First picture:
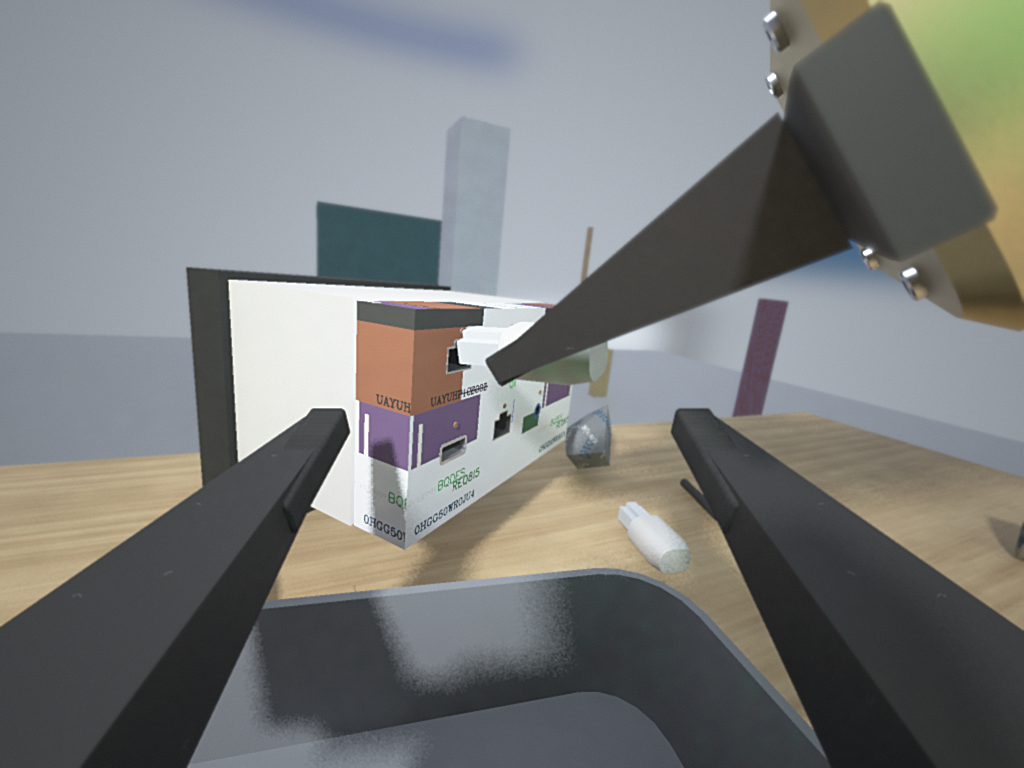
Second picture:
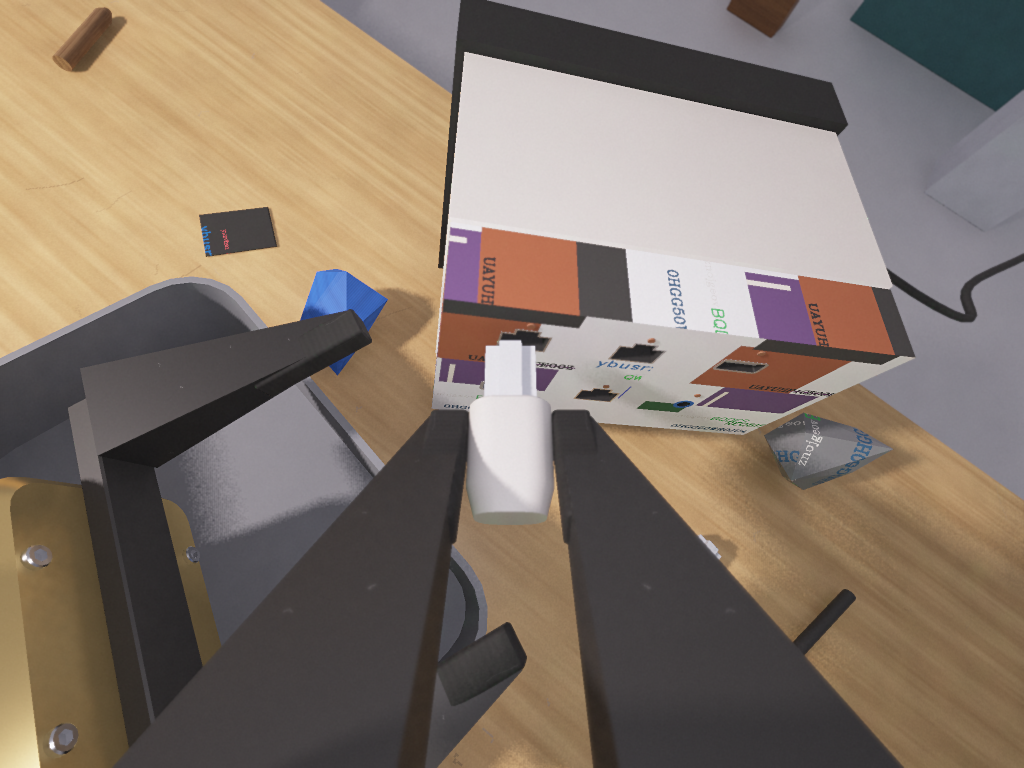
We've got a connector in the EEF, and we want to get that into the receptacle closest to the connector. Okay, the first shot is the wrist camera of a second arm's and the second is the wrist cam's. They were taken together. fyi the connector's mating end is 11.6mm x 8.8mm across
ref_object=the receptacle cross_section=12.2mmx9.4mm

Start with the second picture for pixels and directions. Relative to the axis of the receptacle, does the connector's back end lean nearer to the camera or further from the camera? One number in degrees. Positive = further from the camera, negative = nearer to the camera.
-6
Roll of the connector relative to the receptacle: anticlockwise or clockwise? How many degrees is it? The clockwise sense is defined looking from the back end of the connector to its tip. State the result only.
Anticlockwise, 11°
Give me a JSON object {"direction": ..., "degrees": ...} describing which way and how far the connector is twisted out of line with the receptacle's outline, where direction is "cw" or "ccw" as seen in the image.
{"direction": "ccw", "degrees": 11}
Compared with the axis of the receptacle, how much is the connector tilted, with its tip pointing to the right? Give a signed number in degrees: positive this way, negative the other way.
-1
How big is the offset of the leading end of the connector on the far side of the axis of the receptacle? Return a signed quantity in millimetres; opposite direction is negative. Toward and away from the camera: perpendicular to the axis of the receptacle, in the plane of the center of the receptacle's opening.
-6
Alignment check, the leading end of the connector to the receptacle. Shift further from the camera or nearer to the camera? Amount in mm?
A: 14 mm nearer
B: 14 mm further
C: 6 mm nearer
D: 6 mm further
D
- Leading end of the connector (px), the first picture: [469, 346]
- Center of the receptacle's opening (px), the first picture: [459, 358]
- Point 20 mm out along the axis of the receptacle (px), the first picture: [515, 370]
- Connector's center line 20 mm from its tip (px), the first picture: [529, 351]
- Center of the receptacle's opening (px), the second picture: [523, 342]
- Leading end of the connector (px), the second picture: [510, 352]
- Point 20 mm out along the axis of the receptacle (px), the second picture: [522, 414]
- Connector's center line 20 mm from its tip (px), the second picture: [510, 428]
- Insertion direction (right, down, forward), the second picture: [0.02, -0.92, 0.40]
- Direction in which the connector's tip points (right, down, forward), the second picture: [0.00, -0.87, 0.49]
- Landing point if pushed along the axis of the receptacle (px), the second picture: [511, 330]
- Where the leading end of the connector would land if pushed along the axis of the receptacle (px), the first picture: [452, 343]
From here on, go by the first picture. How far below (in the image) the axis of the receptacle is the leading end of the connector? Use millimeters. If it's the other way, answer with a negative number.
-4
